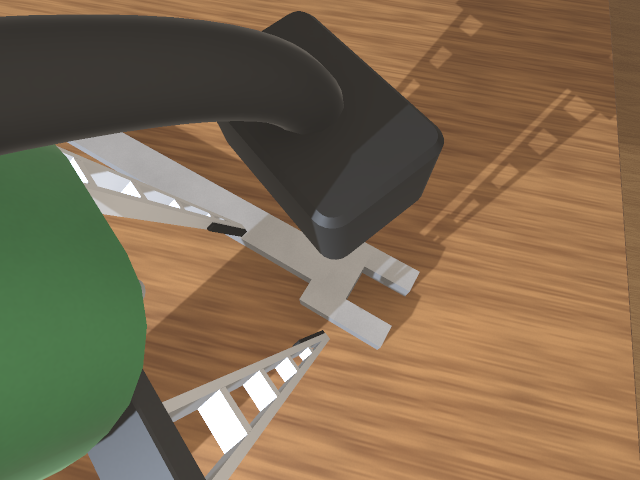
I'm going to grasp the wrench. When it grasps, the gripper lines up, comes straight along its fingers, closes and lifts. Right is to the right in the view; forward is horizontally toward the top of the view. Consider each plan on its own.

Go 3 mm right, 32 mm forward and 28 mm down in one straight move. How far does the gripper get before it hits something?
About 21 mm

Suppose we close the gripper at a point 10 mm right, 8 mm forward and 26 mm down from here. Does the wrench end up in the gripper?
No

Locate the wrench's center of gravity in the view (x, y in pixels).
(226, 213)

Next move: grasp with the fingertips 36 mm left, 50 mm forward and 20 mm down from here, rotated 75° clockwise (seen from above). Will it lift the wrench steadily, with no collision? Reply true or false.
true
